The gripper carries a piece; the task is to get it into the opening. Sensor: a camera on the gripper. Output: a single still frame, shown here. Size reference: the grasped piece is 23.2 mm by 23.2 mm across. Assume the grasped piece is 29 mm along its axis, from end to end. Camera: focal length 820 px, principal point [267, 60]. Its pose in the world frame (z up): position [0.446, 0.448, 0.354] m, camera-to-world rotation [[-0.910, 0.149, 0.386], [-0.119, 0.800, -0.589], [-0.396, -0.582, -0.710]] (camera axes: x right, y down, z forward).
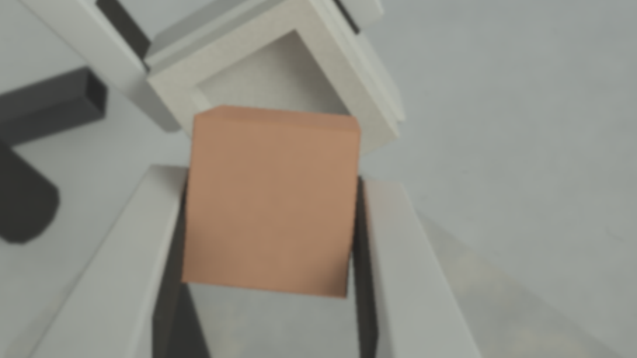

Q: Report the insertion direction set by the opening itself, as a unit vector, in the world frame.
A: [0.25, -0.87, -0.43]
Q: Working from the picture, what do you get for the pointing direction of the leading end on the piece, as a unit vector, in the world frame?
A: [0.31, -0.59, -0.74]
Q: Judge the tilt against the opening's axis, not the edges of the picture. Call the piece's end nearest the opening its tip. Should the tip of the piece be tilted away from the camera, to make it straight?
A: No
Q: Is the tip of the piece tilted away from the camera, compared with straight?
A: Yes
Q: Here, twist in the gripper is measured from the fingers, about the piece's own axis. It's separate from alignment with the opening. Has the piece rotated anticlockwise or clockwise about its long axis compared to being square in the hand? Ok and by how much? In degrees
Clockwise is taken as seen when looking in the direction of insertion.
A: 1° clockwise
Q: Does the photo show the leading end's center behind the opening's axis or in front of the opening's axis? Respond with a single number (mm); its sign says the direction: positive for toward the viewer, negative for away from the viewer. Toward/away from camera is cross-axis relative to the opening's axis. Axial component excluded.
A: -1
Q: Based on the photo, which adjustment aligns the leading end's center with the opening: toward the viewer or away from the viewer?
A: toward
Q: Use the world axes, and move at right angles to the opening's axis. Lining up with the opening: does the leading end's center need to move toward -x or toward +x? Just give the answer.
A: +x
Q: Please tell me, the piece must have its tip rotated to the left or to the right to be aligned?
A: To the left.
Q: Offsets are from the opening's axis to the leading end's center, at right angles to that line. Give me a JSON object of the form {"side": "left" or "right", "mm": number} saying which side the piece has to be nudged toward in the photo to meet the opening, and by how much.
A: {"side": "left", "mm": 3}
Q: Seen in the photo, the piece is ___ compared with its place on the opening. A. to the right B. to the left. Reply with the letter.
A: A
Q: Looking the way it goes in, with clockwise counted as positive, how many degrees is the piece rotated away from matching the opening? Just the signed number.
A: +35
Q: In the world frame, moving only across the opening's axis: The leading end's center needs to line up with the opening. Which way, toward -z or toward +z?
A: +z
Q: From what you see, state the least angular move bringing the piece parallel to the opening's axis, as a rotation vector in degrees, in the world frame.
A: [-23, -3, -7]
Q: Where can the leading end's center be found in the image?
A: [282, 177]
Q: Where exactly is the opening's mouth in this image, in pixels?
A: [273, 109]
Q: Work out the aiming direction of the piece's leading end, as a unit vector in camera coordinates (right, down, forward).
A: [0.08, 0.00, 1.00]
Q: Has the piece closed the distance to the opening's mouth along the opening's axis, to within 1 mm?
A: no
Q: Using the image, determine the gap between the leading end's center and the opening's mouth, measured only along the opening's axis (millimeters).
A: 23
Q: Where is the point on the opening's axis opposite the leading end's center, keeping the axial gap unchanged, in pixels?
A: [268, 172]
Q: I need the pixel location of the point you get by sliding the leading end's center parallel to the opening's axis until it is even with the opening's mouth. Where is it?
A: [286, 113]
